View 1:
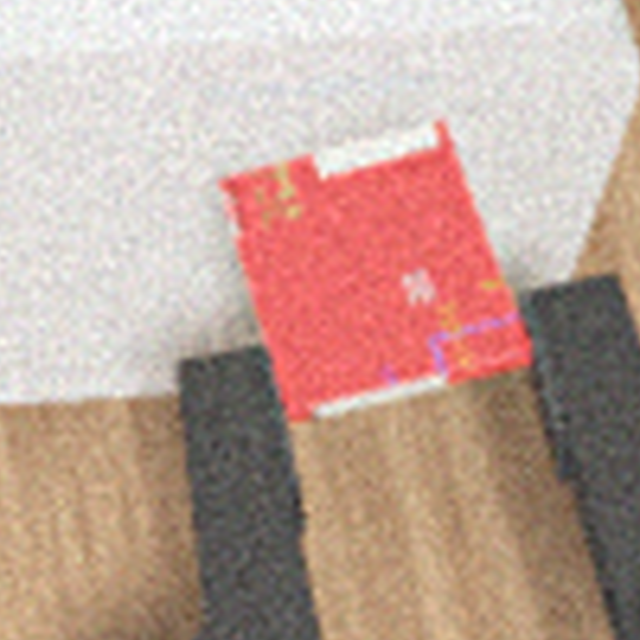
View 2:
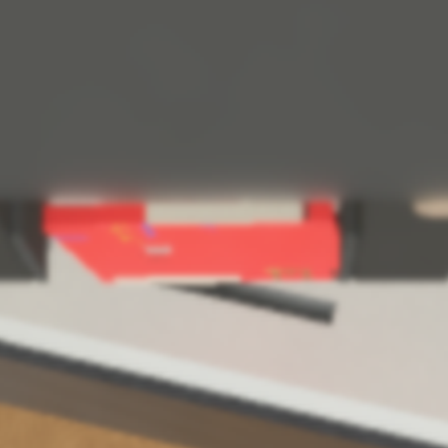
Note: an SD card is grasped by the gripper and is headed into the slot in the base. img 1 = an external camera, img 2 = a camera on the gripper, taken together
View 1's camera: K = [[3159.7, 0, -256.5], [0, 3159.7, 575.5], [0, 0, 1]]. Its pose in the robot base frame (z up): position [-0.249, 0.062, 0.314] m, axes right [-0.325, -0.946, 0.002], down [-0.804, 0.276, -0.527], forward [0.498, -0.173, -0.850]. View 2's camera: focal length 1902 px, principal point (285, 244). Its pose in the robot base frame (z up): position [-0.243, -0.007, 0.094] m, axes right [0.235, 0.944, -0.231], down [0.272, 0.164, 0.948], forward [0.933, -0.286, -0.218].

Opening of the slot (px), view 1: (323, 87)
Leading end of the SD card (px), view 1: (331, 154)
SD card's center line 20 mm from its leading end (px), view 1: (379, 297)
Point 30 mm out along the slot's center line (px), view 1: (378, 315)
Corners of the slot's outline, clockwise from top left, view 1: (211, 87), (440, 72), (435, 88), (208, 103)
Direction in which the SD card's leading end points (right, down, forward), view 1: [-0.13, -0.80, 0.58]
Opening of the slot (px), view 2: (218, 287)
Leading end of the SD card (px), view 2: (224, 271)
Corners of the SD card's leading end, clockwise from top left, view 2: (103, 262), (346, 259), (346, 280), (103, 283)
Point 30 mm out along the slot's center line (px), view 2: (207, 218)
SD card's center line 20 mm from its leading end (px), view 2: (203, 237)
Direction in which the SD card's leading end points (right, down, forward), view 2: [0.06, 0.16, 0.98]
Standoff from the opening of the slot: 9.0 mm
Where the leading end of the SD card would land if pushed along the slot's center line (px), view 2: (227, 290)
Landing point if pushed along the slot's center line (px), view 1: (315, 88)

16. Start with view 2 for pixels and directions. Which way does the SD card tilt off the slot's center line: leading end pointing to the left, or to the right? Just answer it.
Right

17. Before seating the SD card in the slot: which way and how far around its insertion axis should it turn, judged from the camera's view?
clockwise 13°

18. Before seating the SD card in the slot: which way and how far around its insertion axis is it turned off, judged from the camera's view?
counterclockwise 13°

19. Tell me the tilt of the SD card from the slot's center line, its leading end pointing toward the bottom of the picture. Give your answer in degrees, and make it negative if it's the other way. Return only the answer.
-4

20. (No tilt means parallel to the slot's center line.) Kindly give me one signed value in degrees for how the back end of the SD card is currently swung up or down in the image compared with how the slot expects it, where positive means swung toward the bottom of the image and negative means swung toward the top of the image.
+4°

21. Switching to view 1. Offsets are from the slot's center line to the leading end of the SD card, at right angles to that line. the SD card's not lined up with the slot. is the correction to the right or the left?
to the right

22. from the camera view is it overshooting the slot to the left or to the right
to the left
